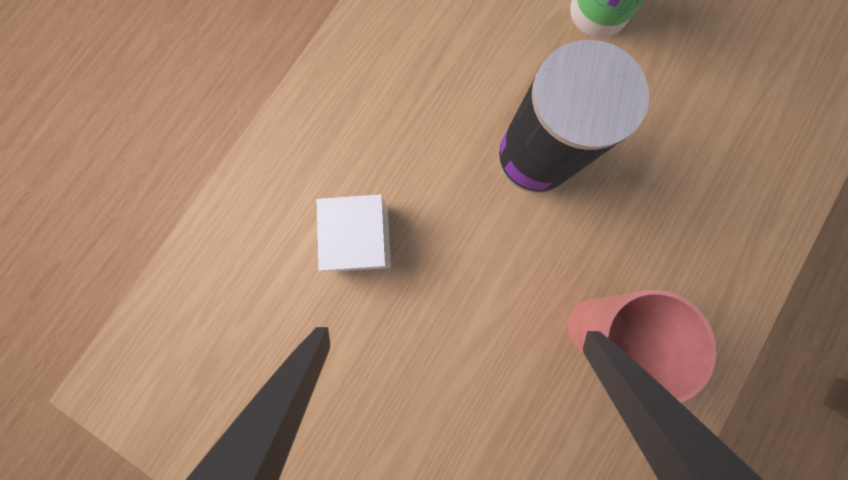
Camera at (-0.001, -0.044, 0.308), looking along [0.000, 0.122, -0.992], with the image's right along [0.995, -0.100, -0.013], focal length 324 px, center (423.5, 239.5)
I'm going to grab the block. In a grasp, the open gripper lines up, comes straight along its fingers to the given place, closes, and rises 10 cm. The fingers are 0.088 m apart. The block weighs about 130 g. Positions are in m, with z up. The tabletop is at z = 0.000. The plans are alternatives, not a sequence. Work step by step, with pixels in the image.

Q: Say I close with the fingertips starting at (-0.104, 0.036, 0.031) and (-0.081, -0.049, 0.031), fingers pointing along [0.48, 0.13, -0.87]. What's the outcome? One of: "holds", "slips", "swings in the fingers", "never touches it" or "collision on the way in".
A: Open fingertips: (302, 200) and (334, 295)
Their height above the table: 0.031 m
Way in: clear.
The fingers overlap it by 0.012 m from their tips.
They meet a corner or a slope.
That's too steep for friction to hold.
Answer: slips

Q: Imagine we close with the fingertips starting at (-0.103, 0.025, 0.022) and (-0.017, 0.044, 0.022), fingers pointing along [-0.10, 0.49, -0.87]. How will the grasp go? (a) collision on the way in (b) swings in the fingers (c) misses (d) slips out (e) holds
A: Open fingertips: (308, 214) and (401, 185)
Their height above the table: 0.022 m
Way in: clear.
The fingers overlap it by 0.027 m from their tips.
Width at the pads: 0.058 m
Once gripped, the pads press on it about 10° from head-on.
Weight: about 130 g
Center of mass: (356, 235)
The pads can hold that.
Answer: e

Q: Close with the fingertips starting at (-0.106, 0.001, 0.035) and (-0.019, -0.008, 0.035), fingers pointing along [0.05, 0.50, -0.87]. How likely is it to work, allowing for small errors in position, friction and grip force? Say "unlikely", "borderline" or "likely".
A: Open fingertips: (300, 240) and (402, 240)
Their height above the table: 0.035 m
Way in: clear.
The fingers overlap it by 0.013 m from their tips.
Width at the pads: 0.054 m
Once gripped, the pads press on it head-on.
Weight: about 130 g
Center of mass: (356, 235)
The pads can hold that.
Answer: likely

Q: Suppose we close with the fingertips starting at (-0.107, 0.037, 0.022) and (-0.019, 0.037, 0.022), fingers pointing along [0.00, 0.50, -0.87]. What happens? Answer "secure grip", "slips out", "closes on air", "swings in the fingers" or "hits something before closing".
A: Open fingertips: (302, 201) and (398, 192)
Their height above the table: 0.022 m
Way in: clear.
The fingers overlap it by 0.027 m from their tips.
Width at the pads: 0.054 m
Once gripped, the pads press on it head-on.
Weight: about 130 g
Center of mass: (356, 235)
The pads can hold that.
Answer: secure grip
